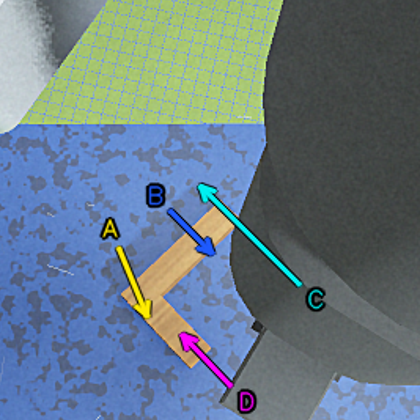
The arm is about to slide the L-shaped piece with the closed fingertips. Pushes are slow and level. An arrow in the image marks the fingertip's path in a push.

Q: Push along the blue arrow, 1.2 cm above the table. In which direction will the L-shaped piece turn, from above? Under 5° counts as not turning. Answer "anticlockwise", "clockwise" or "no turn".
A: clockwise
